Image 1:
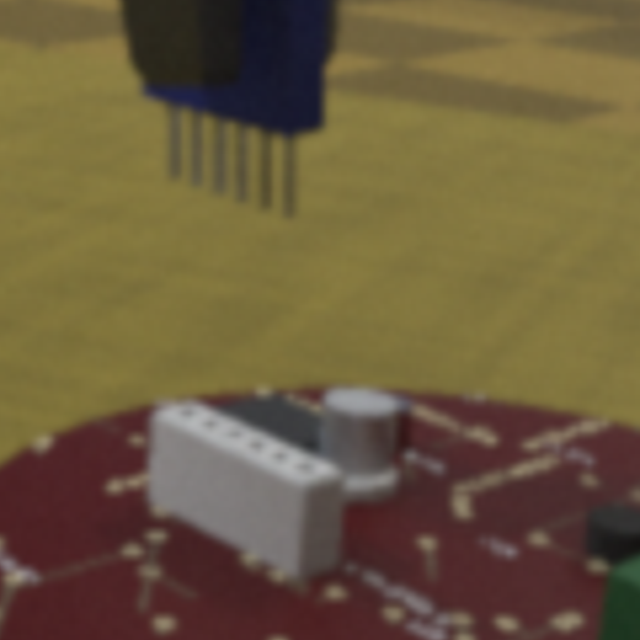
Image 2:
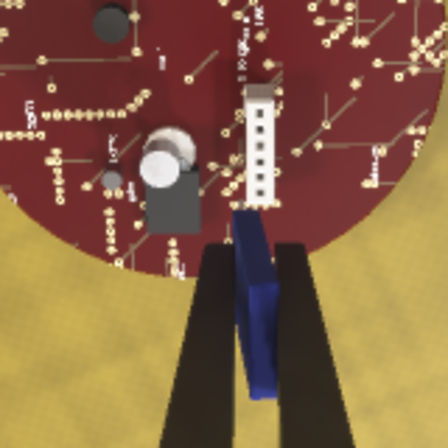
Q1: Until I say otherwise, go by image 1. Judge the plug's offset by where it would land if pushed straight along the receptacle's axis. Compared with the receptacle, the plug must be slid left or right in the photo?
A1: Right

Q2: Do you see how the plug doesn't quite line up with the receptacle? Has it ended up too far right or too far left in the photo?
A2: It's ended up too far left.

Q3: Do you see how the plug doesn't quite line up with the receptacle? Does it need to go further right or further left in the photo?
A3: It needs to go further right.

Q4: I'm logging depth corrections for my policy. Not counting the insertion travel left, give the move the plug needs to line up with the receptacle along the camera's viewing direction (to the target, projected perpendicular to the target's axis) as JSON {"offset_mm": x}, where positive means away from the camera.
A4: {"offset_mm": -6.8}

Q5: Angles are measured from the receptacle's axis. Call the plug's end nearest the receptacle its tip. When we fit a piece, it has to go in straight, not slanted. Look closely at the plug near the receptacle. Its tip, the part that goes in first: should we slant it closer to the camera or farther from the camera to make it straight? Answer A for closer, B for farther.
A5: A

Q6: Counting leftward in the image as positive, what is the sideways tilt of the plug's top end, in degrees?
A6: 4°

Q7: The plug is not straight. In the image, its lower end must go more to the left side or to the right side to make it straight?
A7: left

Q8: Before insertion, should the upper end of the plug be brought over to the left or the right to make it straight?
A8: right
